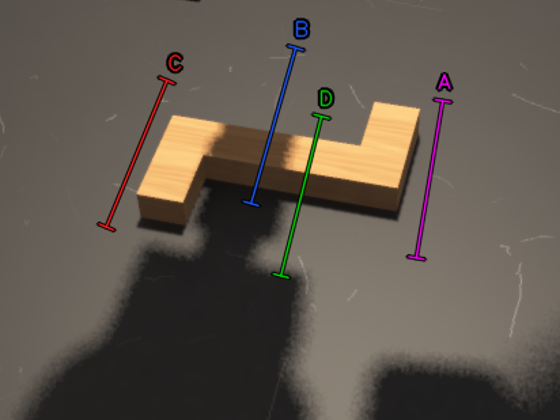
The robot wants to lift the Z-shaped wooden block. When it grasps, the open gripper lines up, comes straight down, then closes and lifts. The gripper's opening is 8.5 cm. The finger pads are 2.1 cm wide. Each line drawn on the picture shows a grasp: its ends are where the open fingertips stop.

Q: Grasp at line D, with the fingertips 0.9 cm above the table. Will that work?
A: Yes.
